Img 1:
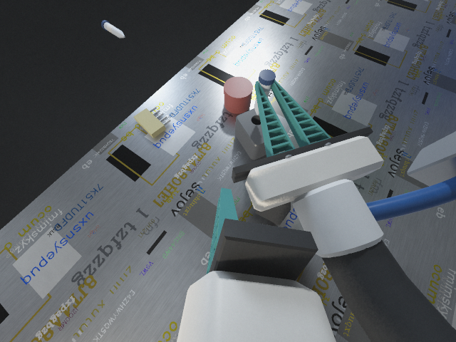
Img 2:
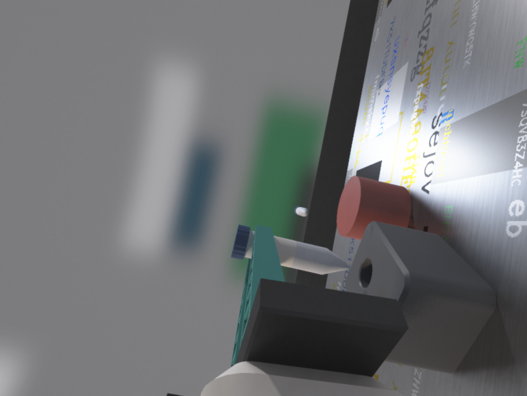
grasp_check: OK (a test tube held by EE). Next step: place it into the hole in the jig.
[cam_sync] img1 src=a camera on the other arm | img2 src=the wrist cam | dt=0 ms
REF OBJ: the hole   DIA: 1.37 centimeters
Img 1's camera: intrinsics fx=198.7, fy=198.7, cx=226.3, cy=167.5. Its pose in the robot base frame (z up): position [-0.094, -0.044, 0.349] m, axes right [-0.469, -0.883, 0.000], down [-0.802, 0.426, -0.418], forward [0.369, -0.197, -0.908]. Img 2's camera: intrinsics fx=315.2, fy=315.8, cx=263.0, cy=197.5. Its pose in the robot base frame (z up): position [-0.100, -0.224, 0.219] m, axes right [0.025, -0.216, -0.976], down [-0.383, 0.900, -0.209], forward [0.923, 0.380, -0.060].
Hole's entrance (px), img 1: (257, 120)
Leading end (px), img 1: (257, 114)
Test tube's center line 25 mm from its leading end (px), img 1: (261, 98)
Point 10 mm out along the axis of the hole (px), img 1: (258, 114)
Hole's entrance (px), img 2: (365, 272)
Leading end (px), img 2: (346, 266)
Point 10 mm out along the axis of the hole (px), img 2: (344, 268)
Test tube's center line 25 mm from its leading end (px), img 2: (295, 254)
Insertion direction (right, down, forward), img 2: [0.98, 0.21, 0.06]
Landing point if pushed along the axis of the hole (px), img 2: (364, 270)
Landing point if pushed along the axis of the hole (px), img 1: (256, 118)

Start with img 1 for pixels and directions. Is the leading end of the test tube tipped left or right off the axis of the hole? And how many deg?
1° left

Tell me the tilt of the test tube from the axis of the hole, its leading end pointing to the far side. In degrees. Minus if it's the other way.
-1

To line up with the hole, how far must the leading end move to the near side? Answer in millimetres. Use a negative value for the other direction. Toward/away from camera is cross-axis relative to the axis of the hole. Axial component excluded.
2

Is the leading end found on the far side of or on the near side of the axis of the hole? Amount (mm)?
2 mm to the far side
